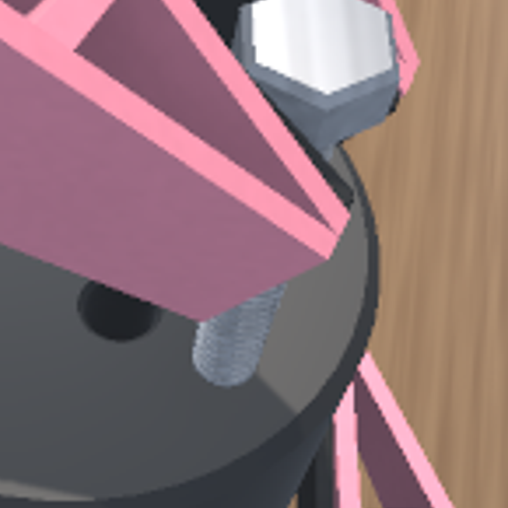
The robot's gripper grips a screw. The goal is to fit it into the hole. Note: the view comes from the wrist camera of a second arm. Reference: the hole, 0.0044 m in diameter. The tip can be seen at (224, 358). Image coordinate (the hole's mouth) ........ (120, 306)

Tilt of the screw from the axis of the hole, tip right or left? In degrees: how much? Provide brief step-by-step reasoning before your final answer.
Tip at (224, 358)
20 mm back along its center line: (291, 134)
If it were straight, that would be at (291, 134)
The difference has a component of 0.0 px left
At about 22.69 px/mm, that's 0.0 / 22.69 = 0.0 mm
Its tail end leans asin(0.0 / 20) = 0° that way
=> 0 degrees

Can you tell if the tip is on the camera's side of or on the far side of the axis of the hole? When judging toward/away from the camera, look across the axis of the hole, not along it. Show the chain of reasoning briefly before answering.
Tip at (224, 358), hole at (120, 306)
Gap along the axis ≈ 0.3 mm
Pushed straight in, it lands at (223, 361)
Its miss has a component of 32.2 px towards the camera
Scale that way ≈ 14.25 px/mm
Offset = 32.2 / 14.25 = 2.3 mm
=> camera's side

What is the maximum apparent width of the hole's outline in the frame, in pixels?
73 px

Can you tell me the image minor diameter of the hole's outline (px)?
61 px

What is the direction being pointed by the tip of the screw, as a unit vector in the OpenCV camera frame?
[-0.03, 0.50, 0.86]
